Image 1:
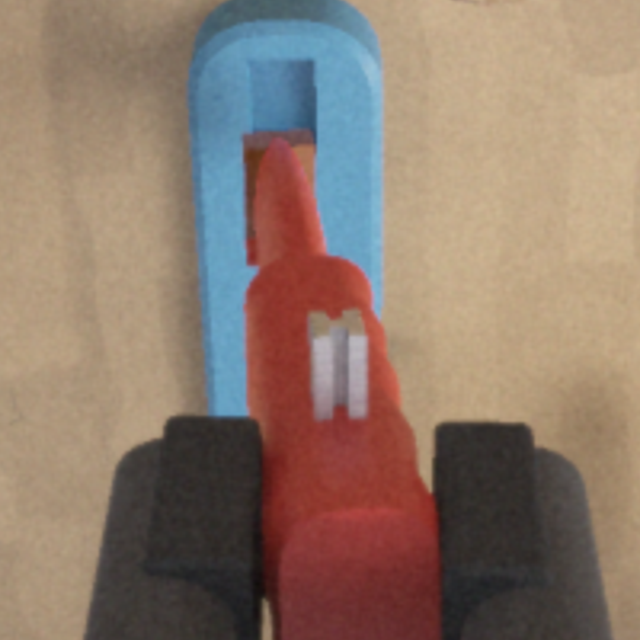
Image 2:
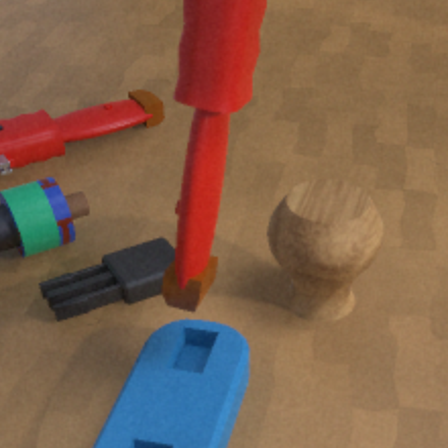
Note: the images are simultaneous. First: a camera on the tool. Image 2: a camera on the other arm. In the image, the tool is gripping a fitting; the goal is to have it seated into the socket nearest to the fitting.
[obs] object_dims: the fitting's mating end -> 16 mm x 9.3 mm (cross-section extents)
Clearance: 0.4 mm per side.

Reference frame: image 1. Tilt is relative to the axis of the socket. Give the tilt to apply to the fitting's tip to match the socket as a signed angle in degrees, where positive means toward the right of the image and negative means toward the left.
+6°

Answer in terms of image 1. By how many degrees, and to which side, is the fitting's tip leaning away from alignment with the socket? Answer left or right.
6 degrees, left

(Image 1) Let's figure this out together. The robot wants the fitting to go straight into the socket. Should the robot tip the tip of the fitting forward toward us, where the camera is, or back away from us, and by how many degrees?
Forward toward us, 14 degrees.

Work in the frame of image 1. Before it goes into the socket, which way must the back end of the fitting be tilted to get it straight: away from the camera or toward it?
The back end must be tilted 14° away from the camera.
